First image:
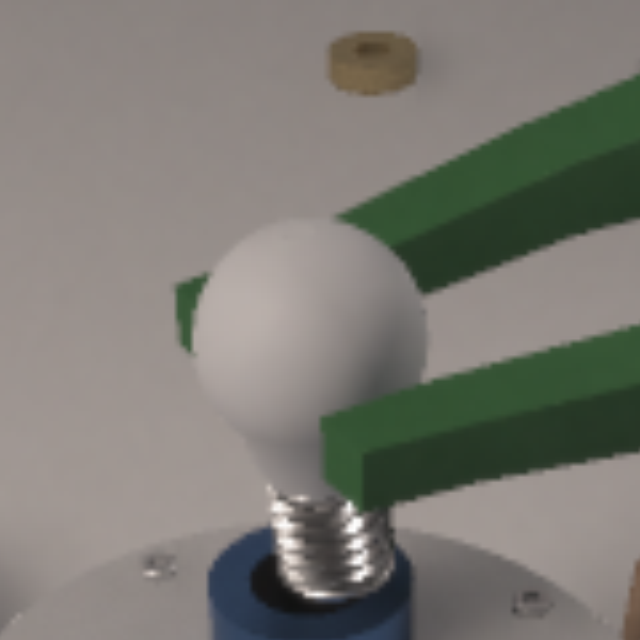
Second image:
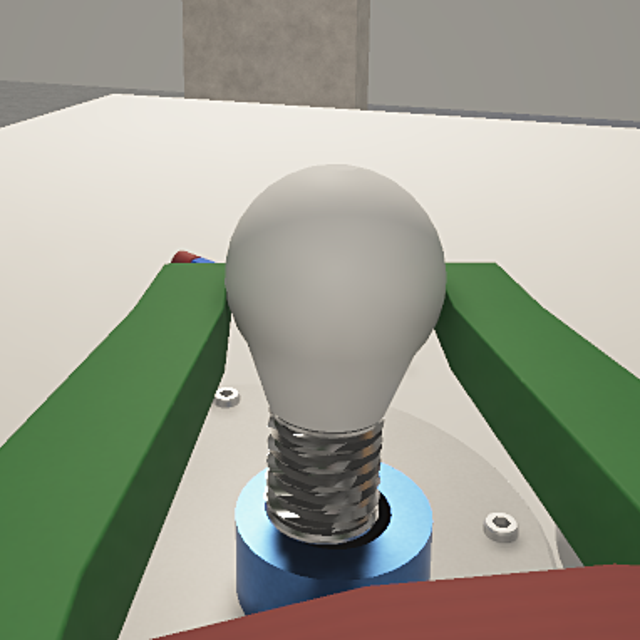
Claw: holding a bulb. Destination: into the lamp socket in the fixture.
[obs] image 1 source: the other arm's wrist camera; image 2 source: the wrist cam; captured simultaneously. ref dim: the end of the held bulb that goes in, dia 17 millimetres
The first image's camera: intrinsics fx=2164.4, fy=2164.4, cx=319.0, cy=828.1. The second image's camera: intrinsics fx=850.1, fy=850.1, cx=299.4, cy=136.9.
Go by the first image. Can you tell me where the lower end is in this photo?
(337, 567)
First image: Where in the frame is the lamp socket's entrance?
(310, 579)
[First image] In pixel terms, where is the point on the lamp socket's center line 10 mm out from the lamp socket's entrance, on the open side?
(308, 520)
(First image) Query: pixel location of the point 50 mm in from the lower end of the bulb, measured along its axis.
(298, 241)
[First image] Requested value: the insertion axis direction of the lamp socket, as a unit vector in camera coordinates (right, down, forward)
[0.03, 0.73, 0.68]
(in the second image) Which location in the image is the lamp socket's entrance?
(333, 509)
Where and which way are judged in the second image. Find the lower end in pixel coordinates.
(320, 511)
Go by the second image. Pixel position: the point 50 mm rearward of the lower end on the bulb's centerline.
(340, 176)
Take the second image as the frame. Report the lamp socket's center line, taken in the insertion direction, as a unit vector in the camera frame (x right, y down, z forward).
[-0.01, 0.98, 0.22]
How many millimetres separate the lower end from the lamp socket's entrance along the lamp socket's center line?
2.1 mm
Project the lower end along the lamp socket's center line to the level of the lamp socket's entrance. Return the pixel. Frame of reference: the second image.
(320, 524)
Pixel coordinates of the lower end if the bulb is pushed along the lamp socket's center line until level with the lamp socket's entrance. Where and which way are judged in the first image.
(337, 579)
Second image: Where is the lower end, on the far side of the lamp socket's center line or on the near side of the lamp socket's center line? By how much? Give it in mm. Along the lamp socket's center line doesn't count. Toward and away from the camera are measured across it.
near side, 3.4 mm
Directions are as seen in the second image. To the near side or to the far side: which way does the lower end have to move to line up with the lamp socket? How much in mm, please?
far side, 3.4 mm
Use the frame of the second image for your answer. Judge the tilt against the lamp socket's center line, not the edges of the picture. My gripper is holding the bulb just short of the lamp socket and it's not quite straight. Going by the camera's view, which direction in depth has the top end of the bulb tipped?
Away from the camera
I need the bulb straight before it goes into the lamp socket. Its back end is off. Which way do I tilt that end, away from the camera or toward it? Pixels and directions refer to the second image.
Toward the camera.
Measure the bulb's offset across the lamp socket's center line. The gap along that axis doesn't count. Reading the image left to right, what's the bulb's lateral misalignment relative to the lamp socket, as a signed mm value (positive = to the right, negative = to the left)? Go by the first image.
+3.9 mm
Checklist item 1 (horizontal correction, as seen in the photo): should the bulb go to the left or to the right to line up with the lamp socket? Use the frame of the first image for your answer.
Left
